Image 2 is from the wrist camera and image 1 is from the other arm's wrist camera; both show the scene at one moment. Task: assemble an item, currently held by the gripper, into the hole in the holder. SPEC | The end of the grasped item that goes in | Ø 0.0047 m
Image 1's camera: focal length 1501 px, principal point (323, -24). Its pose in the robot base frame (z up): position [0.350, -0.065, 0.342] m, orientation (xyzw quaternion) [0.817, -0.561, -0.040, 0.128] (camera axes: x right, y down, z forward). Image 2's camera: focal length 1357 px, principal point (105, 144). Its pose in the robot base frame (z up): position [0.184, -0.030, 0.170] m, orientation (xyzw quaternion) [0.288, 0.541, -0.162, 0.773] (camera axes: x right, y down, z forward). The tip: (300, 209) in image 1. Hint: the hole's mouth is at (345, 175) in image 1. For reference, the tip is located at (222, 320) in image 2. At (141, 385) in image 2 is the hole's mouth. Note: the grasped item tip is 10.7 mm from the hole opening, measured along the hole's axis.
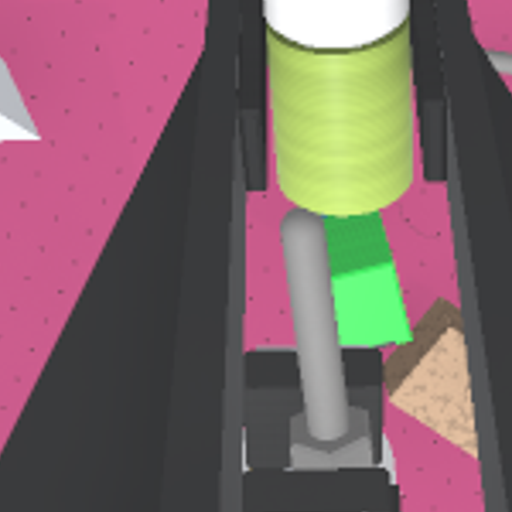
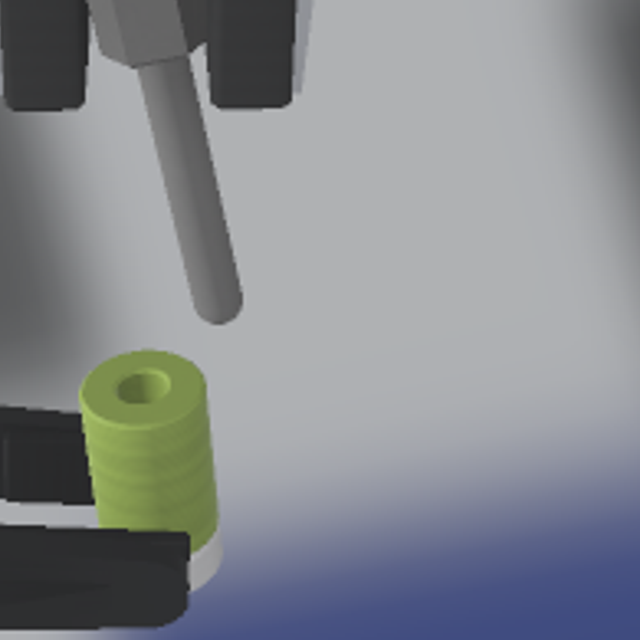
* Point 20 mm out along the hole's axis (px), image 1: (353, 332)
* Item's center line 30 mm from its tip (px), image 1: (330, 438)
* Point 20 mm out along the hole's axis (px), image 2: (120, 218)
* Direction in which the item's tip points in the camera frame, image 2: [0.23, 0.89, 0.39]
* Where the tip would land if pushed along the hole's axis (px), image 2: (230, 410)
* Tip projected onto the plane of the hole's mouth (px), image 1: (294, 125)
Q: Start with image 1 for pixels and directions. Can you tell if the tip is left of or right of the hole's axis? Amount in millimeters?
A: Left, 5 mm
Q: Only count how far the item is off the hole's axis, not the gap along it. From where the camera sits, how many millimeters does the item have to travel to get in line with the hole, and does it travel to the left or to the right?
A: 5 mm, to the right
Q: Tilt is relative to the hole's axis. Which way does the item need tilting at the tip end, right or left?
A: Right
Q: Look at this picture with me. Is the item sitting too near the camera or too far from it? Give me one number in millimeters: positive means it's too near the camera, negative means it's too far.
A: -9 mm
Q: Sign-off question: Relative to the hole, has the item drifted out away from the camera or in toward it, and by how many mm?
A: Out away from the camera, 9 mm
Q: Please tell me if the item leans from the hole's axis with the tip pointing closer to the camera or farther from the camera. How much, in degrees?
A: Farther, 7°
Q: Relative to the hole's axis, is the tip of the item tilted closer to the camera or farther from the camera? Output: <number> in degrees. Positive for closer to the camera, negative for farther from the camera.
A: -7
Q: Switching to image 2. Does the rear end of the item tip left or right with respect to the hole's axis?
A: Left
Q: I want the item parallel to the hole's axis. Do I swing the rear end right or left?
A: Right
